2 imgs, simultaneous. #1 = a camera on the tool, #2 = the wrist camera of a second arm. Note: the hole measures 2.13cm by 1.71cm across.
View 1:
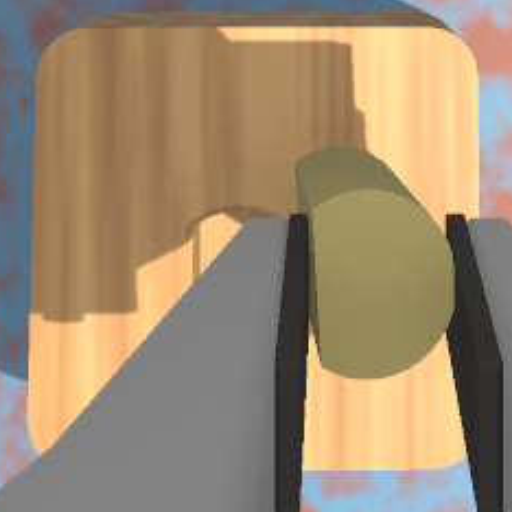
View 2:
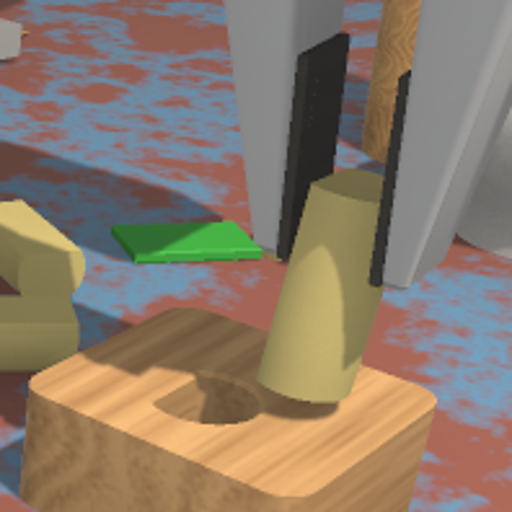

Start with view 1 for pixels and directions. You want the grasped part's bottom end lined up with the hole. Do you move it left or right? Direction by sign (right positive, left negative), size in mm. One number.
-13.6

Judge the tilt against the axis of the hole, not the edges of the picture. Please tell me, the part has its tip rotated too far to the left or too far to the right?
Too far to the left.

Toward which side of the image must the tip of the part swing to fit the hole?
Right

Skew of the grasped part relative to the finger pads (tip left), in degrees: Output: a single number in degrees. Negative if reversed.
5

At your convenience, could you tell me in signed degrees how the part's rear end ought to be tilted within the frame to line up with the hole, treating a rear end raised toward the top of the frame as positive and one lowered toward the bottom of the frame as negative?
-4°

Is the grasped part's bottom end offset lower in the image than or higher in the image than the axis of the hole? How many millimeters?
Higher, 10.7 mm

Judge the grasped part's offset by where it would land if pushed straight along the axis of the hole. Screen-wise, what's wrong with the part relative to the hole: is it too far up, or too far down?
It's too far up on the screen.

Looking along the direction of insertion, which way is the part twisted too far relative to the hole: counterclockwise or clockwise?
counterclockwise
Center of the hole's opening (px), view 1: (239, 292)
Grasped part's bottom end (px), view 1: (339, 220)
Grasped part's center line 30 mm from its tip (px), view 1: (360, 266)
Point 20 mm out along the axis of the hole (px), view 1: (230, 339)
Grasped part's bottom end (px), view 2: (300, 378)
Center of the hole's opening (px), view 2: (204, 396)
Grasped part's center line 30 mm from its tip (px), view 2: (345, 230)
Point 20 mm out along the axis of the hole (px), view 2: (220, 301)
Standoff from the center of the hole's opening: 5.2 mm
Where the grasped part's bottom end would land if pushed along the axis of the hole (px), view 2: (295, 402)
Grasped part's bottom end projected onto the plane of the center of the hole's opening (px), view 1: (338, 211)

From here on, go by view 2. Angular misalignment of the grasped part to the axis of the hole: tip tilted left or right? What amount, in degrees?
Left, 5°

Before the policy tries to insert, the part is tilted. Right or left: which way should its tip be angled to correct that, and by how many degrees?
Right, 5 degrees
